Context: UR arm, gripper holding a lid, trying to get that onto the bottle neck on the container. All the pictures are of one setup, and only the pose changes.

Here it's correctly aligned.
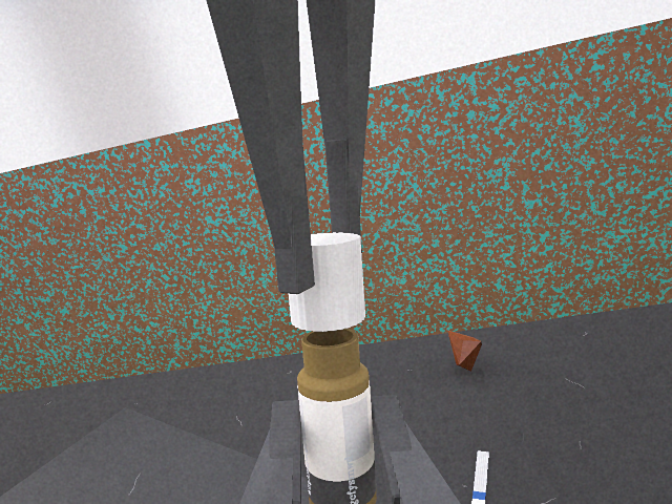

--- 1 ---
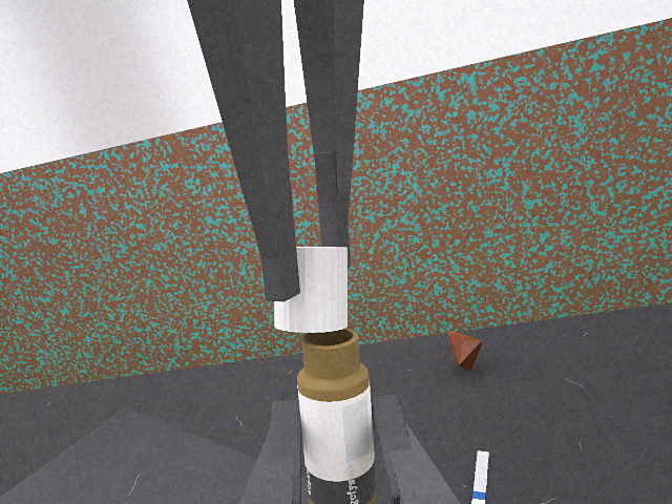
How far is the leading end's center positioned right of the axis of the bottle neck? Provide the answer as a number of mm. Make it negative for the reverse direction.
-5.7

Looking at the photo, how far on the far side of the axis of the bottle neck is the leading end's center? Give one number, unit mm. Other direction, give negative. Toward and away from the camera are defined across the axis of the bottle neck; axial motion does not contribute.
3.5

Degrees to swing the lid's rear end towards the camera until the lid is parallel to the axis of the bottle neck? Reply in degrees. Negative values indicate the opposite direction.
9.1
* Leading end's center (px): [311, 325]
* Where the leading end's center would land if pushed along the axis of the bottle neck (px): [312, 334]

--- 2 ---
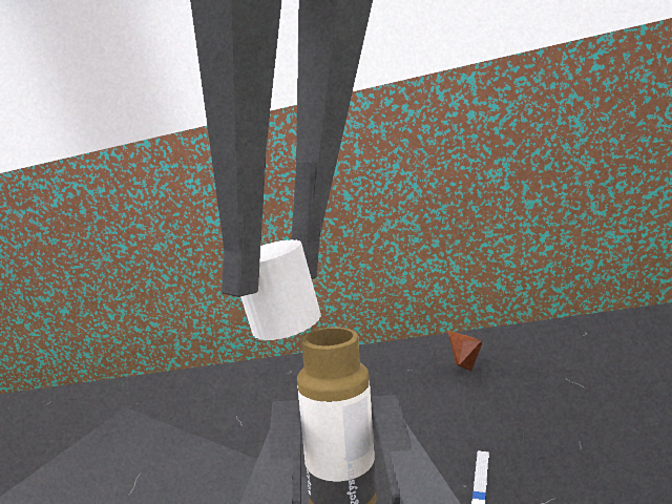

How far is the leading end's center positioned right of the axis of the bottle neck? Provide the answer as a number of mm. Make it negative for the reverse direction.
-13.6

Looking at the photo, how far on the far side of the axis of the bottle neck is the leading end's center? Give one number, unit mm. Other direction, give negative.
9.0

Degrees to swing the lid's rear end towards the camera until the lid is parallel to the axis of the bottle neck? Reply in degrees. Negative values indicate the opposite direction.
-3.4
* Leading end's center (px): [286, 323]
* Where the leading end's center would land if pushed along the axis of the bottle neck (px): [287, 331]

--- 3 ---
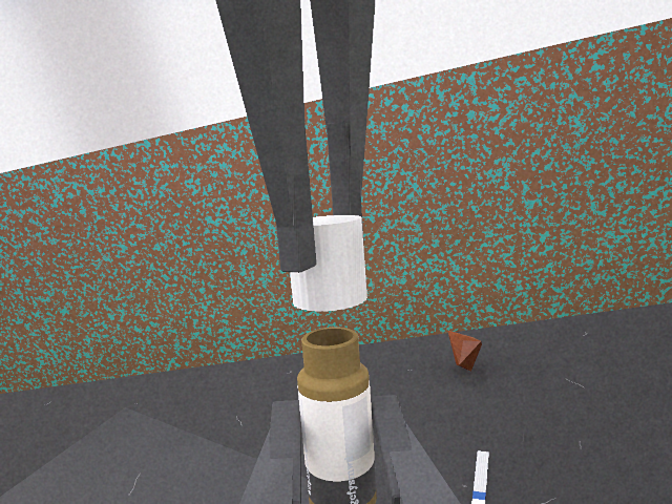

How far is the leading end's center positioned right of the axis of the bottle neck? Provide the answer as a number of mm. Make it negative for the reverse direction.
1.1

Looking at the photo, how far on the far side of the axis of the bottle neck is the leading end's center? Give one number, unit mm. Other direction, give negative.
1.7

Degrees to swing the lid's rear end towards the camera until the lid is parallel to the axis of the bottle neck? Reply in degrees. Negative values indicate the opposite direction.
0.2
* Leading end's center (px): [330, 299]
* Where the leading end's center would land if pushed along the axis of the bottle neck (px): [332, 334]

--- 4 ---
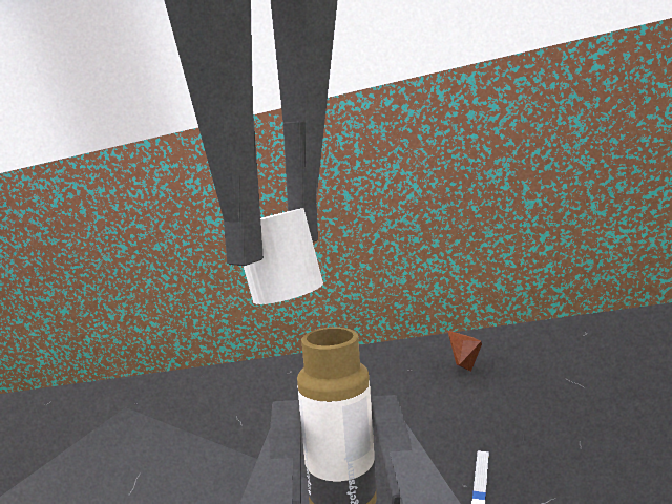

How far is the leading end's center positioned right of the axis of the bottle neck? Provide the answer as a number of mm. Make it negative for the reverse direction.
-12.1

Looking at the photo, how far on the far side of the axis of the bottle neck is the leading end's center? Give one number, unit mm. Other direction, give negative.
7.7

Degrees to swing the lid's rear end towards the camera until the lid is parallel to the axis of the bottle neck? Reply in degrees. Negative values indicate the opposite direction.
4.0
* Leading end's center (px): [288, 292]
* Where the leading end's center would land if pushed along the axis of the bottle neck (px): [292, 332]

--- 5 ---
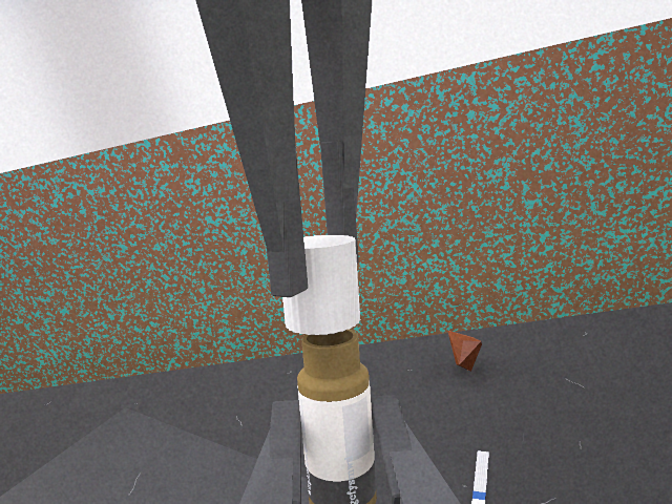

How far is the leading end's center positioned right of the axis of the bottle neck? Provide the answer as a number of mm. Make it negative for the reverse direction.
-1.8

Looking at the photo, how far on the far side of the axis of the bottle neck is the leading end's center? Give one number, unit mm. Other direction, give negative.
-1.2

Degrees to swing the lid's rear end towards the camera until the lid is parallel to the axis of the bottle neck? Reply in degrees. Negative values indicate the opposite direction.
0.1
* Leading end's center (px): [322, 321]
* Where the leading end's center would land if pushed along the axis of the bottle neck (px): [324, 338]
